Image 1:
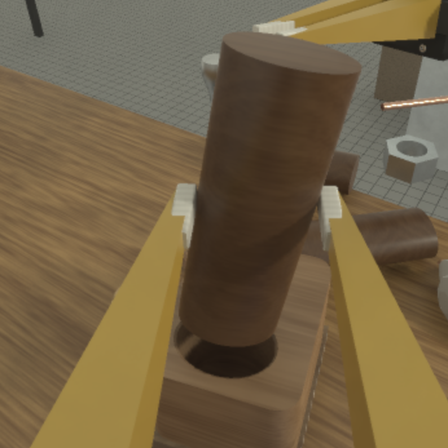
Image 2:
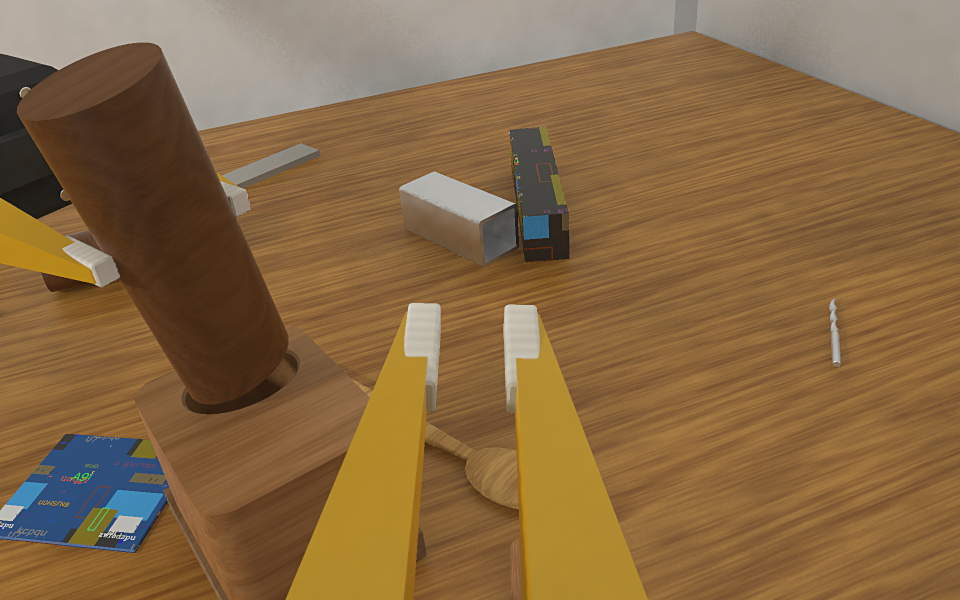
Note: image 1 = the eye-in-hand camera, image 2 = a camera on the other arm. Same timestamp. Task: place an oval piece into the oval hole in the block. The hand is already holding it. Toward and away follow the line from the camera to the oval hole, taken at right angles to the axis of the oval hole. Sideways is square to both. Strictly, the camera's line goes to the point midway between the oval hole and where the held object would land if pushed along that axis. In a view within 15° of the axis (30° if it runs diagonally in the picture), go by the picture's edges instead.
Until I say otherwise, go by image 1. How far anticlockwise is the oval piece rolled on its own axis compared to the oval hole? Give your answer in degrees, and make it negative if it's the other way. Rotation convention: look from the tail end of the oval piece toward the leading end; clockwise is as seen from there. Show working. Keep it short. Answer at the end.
Across its leading end, its midline runs from [179, 309] to [276, 322]
Matched to the oval hole, that would run from [183, 298] to [274, 333]
So it's rolled about 17° anticlockwise
So: 17

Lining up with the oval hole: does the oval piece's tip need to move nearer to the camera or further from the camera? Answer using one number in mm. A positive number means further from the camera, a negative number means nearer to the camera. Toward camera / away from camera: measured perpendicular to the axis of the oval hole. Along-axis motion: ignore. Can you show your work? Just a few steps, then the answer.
Image 1: leading end at [228, 316], oval hole at [225, 340]
Image 2: leading end at [239, 361], oval hole at [241, 379]
Let g be the gap along the axis, d the offset away from image 1's camera, and s the offset to the right in image 1
s ≈ 1.6 mm
In image 1 it looks 9.2 mm out along the axis: 0.58 g + 0.81 d - 0.01 s = 9.2
In image 2 it looks 5.9 mm out along the axis: 0.81 g - 0.48 d - 0.33 s = 5.9
Solving: g = 10.3 mm, d = 4.0 mm
So: -4.0

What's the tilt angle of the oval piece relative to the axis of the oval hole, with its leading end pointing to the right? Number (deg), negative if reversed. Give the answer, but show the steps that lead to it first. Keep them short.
Leading end at [228, 316]
50 mm back along its center line: [252, 216]
If it were straight, that would be at [224, 220]
The difference has a component of 28.5 px to the right
At about 2.98 px/mm, that's 28.5 / 2.98 = 9.6 mm
Its tail end leans asin(9.6 / 50) = 11° that way, so its leading end points to the left
So: -11

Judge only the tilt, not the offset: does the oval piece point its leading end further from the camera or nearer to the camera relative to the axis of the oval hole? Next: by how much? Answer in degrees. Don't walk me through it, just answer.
Nearer, 3°

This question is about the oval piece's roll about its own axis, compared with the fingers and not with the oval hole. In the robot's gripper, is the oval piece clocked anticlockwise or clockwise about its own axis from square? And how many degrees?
0°
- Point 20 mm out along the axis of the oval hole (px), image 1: [223, 308]
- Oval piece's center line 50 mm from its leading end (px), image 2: [182, 252]
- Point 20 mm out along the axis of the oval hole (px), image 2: [227, 333]
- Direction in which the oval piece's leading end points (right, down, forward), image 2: [0.15, 0.71, 0.69]
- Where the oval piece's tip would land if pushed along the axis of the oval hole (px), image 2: [246, 384]
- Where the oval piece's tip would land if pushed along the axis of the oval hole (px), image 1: [228, 332]

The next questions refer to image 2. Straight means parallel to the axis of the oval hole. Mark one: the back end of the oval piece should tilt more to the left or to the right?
right

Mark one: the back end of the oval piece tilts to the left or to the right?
left
